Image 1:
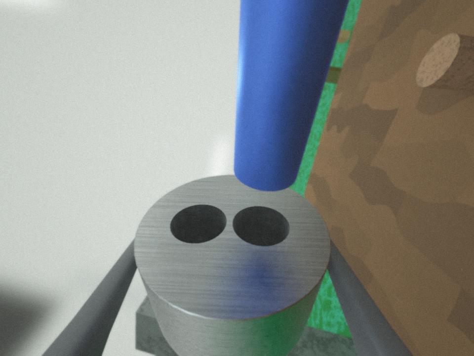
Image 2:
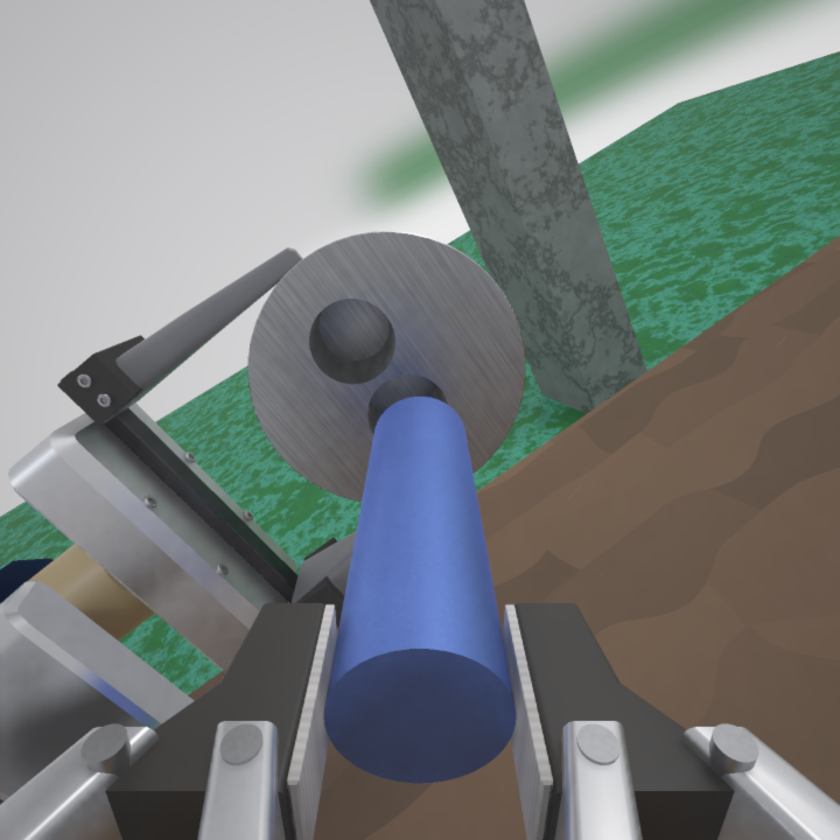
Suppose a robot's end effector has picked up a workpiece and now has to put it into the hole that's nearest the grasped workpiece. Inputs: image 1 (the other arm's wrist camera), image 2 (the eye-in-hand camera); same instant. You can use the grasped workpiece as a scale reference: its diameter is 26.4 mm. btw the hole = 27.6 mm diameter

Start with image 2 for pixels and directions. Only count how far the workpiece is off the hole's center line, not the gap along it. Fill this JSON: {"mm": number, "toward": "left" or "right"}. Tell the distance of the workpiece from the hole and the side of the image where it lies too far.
{"mm": 1.2, "toward": "right"}
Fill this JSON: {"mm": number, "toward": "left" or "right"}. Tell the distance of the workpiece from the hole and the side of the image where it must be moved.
{"mm": 1.2, "toward": "left"}
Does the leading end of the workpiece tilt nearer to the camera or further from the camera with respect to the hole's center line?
nearer
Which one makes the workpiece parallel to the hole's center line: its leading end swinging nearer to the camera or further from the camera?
further
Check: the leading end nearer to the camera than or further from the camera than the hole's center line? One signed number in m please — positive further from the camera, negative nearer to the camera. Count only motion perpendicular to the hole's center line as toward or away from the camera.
-0.0006
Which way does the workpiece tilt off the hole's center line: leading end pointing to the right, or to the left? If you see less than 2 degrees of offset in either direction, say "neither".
right
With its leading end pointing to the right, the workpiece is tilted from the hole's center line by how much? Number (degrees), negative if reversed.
7
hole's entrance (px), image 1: (260, 223)
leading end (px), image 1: (264, 170)
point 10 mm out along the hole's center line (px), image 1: (262, 207)
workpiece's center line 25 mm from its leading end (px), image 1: (274, 111)
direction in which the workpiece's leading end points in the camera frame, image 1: [-0.03, 0.77, 0.63]
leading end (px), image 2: (420, 439)
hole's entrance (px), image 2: (408, 414)
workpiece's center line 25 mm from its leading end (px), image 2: (420, 483)
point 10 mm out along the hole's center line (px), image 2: (411, 423)
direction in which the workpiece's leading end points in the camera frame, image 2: [0.00, -0.40, 0.92]
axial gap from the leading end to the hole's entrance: 0.0290 m
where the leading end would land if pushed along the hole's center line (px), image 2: (411, 411)
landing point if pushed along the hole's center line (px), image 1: (260, 221)
